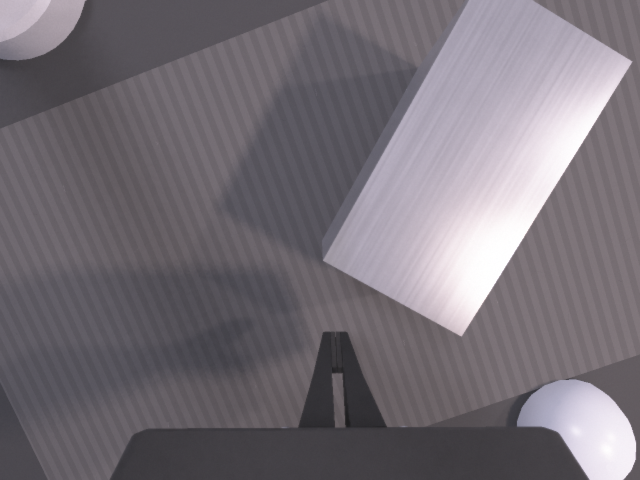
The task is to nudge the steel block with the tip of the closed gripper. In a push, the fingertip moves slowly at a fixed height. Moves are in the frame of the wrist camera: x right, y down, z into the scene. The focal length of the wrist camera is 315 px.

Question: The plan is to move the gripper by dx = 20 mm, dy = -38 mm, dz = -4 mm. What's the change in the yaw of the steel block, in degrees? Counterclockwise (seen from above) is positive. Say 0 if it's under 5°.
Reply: 0

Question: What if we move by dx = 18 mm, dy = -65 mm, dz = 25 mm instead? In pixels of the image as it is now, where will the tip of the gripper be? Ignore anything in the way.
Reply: (365, 202)

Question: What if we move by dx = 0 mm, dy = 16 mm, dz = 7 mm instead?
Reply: (334, 362)

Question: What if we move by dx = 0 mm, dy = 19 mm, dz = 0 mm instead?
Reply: (335, 374)

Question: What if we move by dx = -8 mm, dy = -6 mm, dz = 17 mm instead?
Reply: (318, 313)

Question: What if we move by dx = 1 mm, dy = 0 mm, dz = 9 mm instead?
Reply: (336, 329)

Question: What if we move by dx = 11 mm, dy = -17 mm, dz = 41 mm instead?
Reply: (350, 286)
